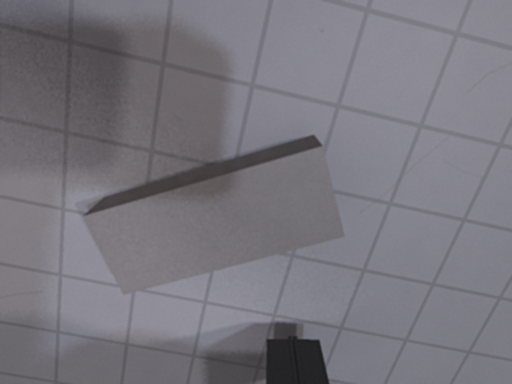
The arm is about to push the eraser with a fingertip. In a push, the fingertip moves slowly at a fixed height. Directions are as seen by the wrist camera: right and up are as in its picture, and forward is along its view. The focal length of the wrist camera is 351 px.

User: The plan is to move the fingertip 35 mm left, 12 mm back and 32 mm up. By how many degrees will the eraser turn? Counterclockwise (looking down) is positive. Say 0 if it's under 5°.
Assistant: -29
